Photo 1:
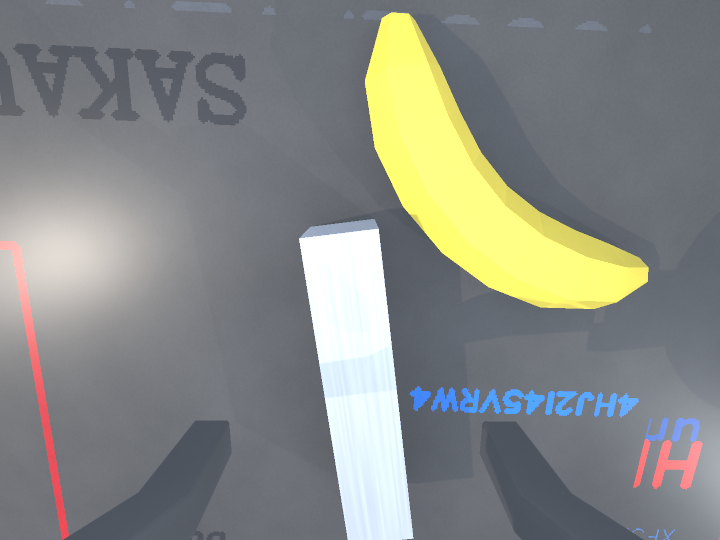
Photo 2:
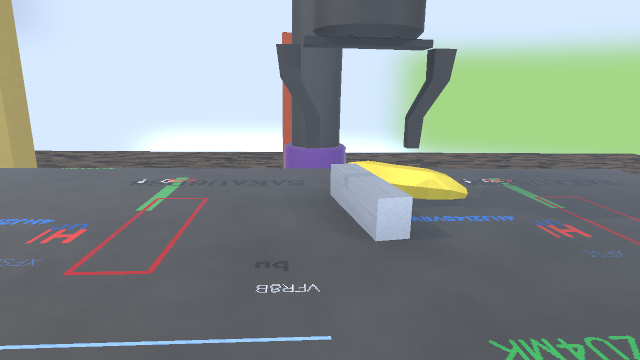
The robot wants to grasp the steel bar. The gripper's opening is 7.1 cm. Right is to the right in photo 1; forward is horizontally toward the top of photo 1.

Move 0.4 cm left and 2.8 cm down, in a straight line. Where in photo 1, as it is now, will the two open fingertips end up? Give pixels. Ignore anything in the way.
[245, 386] and [445, 387]

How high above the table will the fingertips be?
2.6 cm

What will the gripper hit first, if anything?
Nothing
